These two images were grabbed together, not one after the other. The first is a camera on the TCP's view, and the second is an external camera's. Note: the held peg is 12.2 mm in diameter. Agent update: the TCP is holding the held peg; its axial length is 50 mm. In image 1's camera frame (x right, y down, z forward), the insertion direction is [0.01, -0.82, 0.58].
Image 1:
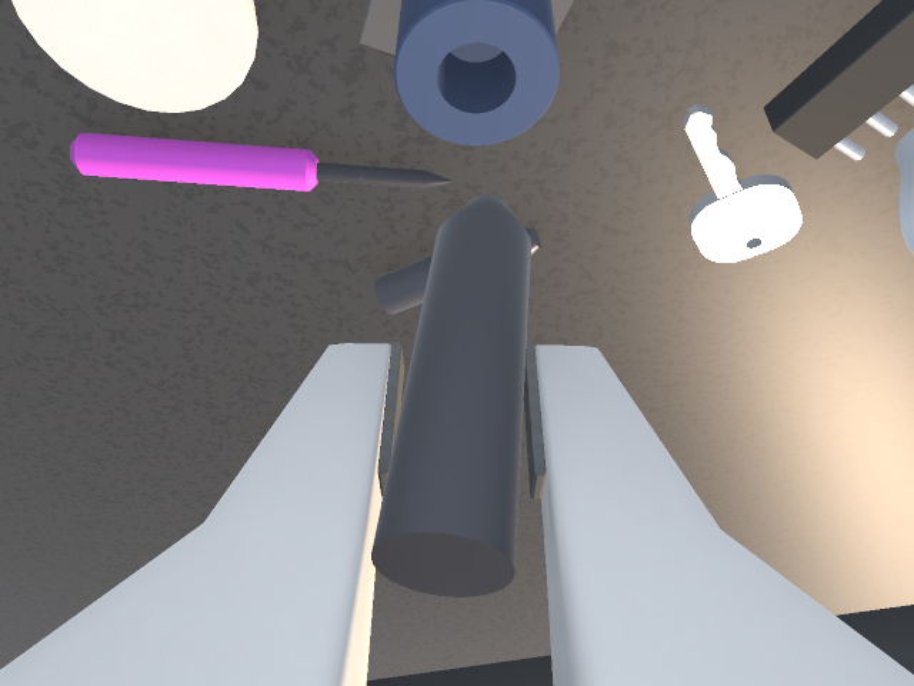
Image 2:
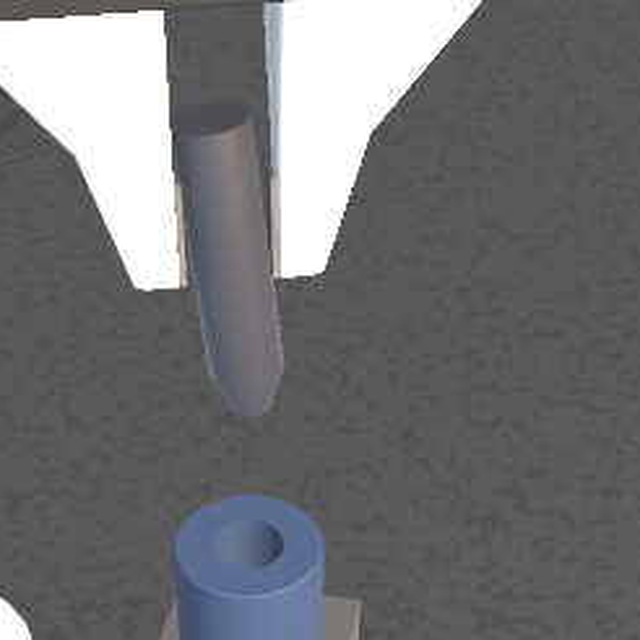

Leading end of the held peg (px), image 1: (487, 212)
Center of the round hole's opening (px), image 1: (476, 79)
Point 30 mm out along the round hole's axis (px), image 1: (477, 210)
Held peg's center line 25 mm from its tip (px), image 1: (470, 349)
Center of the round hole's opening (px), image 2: (248, 544)
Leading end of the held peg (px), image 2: (252, 407)
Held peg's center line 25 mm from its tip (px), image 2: (232, 271)
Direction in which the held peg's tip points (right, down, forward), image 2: [0.11, 0.77, 0.63]
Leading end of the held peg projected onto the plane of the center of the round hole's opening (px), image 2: (256, 543)
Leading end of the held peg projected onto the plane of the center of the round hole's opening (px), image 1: (485, 79)
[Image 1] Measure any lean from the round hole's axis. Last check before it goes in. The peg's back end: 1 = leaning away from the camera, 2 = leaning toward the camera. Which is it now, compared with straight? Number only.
2
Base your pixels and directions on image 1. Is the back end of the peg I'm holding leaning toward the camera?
Yes.
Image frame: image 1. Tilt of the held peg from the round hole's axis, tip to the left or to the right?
Right
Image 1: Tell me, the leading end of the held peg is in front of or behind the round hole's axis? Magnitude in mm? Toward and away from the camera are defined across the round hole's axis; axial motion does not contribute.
0.0 mm
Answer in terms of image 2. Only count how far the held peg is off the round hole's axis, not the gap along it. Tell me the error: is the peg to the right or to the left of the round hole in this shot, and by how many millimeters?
To the right, 1.4 millimeters
